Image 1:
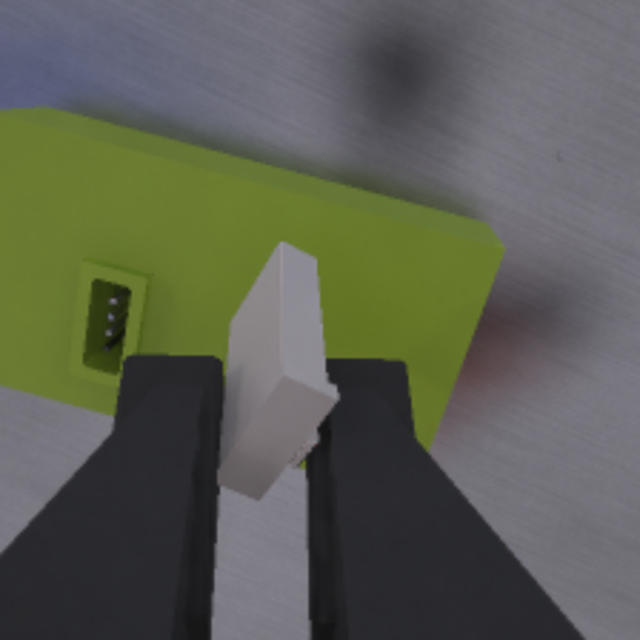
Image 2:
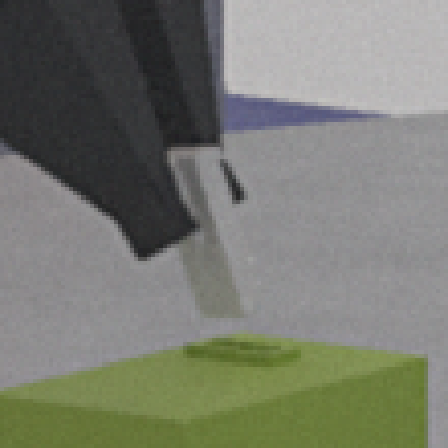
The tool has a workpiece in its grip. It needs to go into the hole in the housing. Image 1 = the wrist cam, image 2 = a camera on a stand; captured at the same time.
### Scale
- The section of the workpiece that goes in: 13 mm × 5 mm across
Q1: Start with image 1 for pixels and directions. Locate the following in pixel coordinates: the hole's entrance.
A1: (106, 328)

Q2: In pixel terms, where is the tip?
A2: (272, 292)

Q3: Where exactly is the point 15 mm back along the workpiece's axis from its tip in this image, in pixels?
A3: (271, 362)

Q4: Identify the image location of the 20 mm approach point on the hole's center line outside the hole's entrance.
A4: (48, 376)

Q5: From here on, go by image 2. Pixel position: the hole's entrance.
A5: (242, 345)

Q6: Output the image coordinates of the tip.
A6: (233, 310)

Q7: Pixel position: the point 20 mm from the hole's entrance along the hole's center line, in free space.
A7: (241, 234)

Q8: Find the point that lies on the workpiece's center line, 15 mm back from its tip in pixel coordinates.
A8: (205, 226)

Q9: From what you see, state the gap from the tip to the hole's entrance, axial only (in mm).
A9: 11 mm

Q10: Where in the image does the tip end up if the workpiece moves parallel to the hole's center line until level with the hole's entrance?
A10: (234, 375)

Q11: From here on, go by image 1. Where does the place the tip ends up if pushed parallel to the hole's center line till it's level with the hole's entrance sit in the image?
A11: (284, 271)

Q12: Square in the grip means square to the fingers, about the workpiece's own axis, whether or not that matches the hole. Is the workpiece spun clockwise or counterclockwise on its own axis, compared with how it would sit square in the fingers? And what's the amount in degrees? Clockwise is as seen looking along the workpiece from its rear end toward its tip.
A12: clockwise, 28°

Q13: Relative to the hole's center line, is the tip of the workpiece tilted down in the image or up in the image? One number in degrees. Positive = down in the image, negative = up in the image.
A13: -15

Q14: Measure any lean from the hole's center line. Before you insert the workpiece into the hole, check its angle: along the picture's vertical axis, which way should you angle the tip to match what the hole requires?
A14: Down

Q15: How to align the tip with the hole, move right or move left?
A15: left

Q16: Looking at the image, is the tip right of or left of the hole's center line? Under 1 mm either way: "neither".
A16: right

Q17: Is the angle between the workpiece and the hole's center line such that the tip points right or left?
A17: left

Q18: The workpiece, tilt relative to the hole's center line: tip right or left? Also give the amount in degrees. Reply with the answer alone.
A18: left, 8°

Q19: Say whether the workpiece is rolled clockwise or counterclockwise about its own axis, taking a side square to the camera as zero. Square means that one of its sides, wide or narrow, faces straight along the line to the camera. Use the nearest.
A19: clockwise

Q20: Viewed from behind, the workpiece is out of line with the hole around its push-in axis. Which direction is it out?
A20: Clockwise

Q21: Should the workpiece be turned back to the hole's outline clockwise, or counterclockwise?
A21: counterclockwise

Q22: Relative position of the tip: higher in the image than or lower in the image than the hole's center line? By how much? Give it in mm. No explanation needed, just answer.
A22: higher, 9 mm

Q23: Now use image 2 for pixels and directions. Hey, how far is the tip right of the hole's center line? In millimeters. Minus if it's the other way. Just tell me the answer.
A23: -1

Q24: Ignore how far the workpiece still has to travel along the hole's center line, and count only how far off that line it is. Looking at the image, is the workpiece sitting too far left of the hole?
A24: Yes

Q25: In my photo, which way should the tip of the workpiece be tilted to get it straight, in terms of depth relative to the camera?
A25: Toward the camera
